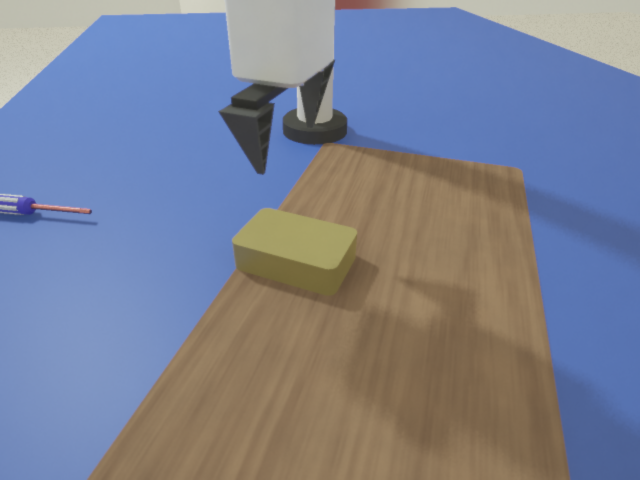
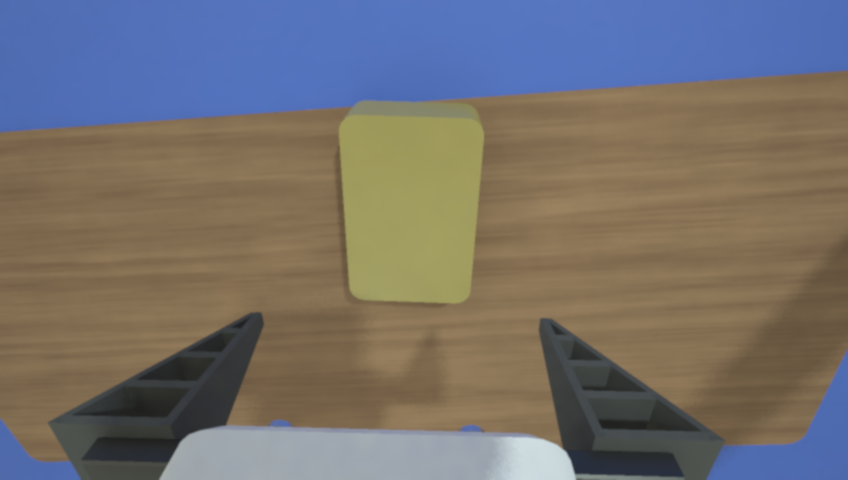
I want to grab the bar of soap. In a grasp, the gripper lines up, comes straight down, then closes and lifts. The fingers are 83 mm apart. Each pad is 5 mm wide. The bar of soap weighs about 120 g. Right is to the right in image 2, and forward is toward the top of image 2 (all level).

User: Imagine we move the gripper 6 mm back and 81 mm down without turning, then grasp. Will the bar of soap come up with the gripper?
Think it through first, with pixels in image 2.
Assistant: Open fingertips: (323, 216) and (503, 219)
Their height above the table: 23 mm
Way in: clear.
The fingers overlap it by 4 mm from their tips.
Width at the pads: 59 mm
Once gripped, the pads press on it head-on.
Weight: about 120 g
Center of mass: (412, 206), 3 mm horizontally from the middle of where it's gripped
The pads can hold that.
Answer: Yes.
